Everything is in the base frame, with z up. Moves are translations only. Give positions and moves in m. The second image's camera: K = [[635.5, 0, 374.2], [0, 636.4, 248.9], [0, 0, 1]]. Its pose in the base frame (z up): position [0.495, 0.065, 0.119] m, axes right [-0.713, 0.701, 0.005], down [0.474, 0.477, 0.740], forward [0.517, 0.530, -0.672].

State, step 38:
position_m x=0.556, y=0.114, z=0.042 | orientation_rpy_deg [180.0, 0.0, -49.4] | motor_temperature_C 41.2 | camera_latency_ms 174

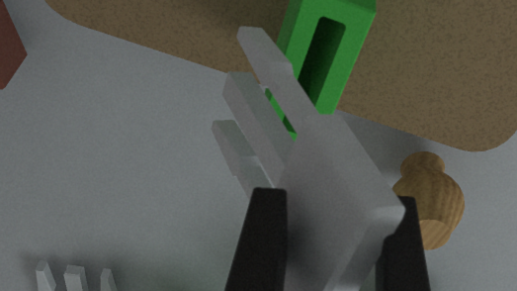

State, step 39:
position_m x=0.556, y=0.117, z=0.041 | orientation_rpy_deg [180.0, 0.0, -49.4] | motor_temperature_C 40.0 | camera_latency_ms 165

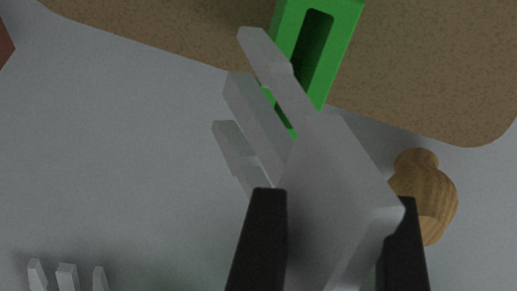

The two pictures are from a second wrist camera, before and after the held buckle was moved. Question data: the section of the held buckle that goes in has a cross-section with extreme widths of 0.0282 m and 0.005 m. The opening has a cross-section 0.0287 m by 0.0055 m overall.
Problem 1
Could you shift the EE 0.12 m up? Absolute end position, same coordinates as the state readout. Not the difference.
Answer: x=0.556, y=0.117, z=0.161
